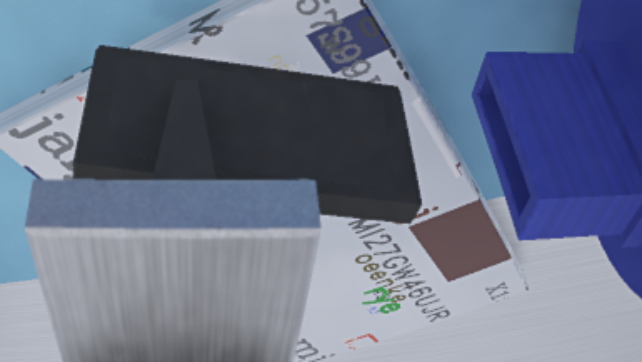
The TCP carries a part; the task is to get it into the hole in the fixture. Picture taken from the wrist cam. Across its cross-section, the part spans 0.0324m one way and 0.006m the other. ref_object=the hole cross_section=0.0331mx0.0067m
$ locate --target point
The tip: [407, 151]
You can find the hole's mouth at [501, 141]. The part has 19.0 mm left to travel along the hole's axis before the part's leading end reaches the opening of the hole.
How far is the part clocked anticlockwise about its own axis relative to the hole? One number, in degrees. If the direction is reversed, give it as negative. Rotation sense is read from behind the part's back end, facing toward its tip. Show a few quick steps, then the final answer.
Across its tip, its midline runs from [397, 99] to [418, 211]
Matched to the hole, that would run from [398, 97] to [417, 213]
So it's rolled about 2° anticlockwise
=> 2
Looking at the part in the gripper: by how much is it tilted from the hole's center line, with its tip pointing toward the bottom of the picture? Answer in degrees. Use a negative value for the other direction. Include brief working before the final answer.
Tip at [407, 151]
50 mm back along its center line: [161, 120]
If it were straight, that would be at [158, 153]
The difference has a component of 33.1 px toward the top of the picture
At about 5.15 px/mm, that's 33.1 / 5.15 = 6.4 mm
Its back end leans asin(6.4 / 50) = 7° that way, so its tip points toward the bottom of the picture
=> 7
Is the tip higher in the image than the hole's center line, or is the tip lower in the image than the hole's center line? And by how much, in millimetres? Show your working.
Tip at [407, 151], hole at [501, 141]
Gap along the axis ≈ 19.0 mm
Pushed straight in, it lands at [493, 150]
Its miss has a component of 8.5 px toward the bottom of the picture
Scale that way ≈ 4.88 px/mm
Offset = 8.5 / 4.88 = 1.7 mm
=> Lower, 1.7 mm
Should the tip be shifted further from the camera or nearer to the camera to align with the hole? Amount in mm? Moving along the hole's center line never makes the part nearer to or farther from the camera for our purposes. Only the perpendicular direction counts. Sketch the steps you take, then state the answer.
Tip at [407, 151], hole at [501, 141]
Gap along the axis ≈ 19.0 mm
Pushed straight in, it lands at [493, 150]
Its miss has a component of 8.2 px further from the camera
Scale that way ≈ 1.85 px/mm
Offset = 8.2 / 1.85 = 4.4 mm
=> Nearer, 4.4 mm
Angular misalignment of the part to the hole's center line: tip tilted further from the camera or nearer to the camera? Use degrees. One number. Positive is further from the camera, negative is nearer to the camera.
3
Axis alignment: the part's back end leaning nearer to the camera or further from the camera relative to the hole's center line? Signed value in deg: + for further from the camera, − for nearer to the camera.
-3
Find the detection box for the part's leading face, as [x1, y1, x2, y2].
[394, 91, 422, 218]
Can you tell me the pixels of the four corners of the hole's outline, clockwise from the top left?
[485, 72], [529, 196], [518, 217], [477, 95]
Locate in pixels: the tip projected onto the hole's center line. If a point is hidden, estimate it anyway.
[413, 142]
